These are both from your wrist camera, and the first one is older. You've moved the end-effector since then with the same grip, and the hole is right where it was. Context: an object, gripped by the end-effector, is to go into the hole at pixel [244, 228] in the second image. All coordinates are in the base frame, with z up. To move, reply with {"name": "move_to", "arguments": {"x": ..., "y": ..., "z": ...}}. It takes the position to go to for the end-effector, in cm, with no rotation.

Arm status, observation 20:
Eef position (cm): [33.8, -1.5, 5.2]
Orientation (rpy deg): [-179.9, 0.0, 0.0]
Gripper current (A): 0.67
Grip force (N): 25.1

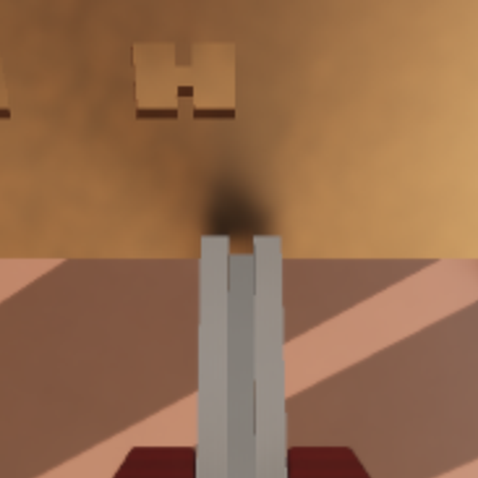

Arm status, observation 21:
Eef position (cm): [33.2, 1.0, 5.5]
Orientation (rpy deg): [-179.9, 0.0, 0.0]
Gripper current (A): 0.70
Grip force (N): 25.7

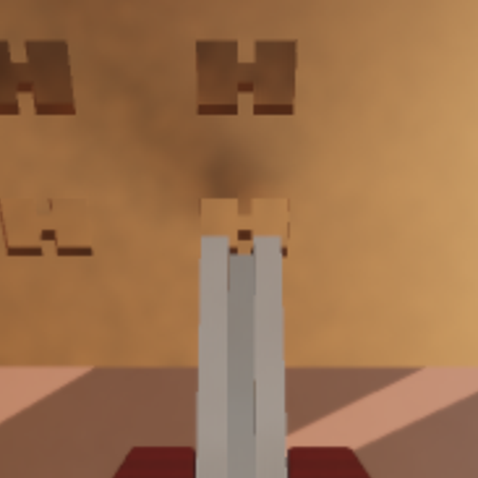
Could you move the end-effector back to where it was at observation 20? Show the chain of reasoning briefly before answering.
Now at [33.2, 1.0, 5.5]
Move by [0.6, -2.5, -0.3]
x: 33.2 + 0.6 = 33.8
y: 1.0 - 2.5 = -1.5
z: 5.5 - 0.3 = 5.2
So: {"name": "move_to", "arguments": {"x": 33.8, "y": -1.5, "z": 5.2}}

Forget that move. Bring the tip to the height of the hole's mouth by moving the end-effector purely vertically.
{"name": "move_to", "arguments": {"x": 33.2, "y": 1.0, "z": 5.0}}

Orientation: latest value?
[-179.9, 0.0, 0.0]

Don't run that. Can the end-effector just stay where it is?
{"name": "move_to", "arguments": {"x": 33.2, "y": 1.0, "z": 5.5}}
